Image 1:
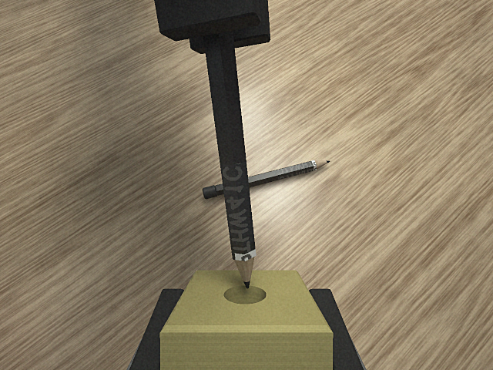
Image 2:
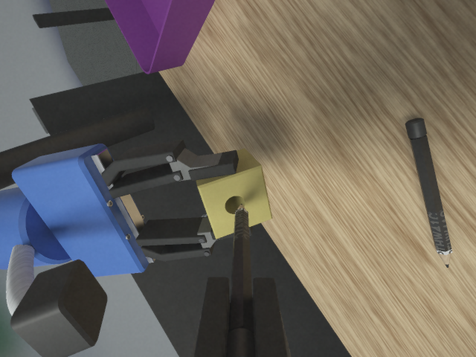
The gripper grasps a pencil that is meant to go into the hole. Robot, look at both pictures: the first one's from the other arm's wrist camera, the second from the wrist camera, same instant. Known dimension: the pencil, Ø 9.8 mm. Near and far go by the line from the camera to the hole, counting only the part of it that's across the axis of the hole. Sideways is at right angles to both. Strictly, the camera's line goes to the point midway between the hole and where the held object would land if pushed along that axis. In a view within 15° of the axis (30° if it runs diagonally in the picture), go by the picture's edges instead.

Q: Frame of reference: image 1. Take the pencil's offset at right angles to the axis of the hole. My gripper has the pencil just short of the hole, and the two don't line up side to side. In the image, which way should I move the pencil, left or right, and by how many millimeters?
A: Left, 0.9 mm
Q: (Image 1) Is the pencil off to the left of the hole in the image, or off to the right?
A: It's off to the right.
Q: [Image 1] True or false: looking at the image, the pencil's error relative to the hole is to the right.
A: True
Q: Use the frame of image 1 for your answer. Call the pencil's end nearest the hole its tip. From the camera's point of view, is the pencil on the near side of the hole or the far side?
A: The far side.
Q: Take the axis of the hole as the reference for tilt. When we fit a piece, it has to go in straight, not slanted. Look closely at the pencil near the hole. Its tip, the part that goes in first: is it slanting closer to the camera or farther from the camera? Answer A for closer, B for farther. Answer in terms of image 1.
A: B
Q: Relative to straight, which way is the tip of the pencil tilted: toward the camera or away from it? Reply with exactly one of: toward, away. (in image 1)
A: away
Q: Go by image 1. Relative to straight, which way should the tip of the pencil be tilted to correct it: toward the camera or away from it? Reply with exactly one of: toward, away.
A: toward
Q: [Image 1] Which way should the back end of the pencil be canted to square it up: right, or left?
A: It should be canted right.
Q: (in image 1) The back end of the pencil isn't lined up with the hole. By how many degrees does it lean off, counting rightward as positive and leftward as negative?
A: -6°
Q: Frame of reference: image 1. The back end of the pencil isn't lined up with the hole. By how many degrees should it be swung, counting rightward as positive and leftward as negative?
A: +6°
